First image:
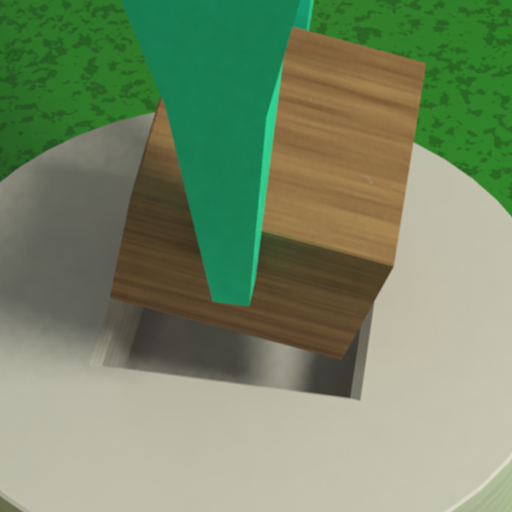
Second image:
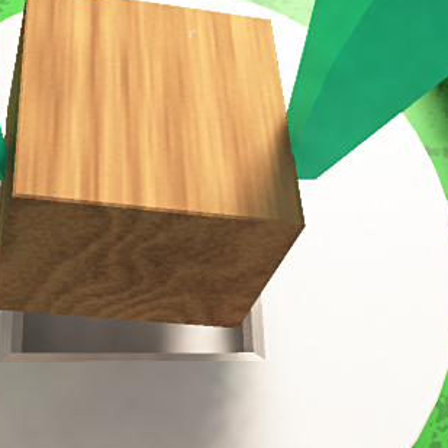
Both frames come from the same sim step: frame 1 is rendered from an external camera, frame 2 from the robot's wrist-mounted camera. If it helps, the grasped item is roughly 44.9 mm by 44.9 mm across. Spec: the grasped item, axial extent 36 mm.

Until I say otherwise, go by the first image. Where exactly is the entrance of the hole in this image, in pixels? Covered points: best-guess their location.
(245, 285)
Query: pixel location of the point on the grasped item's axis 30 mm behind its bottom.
(279, 143)
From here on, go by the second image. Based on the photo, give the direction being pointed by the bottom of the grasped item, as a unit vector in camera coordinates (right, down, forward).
[-0.21, 0.62, 0.75]
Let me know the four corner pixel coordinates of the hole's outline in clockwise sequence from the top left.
(22, 129), (241, 128), (254, 350), (8, 351)
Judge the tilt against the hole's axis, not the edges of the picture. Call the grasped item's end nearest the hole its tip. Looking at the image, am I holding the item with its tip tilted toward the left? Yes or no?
Yes
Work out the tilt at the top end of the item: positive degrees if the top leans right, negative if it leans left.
+14°
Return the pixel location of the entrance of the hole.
(131, 233)
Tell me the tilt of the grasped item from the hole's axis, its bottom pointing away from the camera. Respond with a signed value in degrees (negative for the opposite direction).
-13
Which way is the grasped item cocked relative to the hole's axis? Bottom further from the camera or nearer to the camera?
nearer
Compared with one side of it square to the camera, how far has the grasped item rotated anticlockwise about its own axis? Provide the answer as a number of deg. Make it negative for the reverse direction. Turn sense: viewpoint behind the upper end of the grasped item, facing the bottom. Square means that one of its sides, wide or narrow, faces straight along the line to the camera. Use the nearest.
17
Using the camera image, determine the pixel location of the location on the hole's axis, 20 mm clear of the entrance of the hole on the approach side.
(130, 198)
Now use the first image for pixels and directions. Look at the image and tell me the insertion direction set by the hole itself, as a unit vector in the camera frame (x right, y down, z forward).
[0.02, 0.72, 0.70]
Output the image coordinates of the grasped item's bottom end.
(248, 232)
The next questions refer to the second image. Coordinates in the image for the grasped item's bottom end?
(115, 214)
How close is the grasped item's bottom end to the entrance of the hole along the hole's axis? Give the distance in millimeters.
12 mm
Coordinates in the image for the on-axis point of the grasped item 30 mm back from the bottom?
(150, 117)
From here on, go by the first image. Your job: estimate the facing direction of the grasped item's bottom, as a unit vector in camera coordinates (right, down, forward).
[-0.16, 0.50, 0.85]
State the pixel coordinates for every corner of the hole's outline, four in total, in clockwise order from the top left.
(155, 194), (376, 219), (350, 391), (101, 358)
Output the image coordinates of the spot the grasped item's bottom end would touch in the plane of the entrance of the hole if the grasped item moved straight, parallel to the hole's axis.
(248, 274)
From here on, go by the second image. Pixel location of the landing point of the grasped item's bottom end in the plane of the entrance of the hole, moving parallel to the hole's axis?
(116, 233)
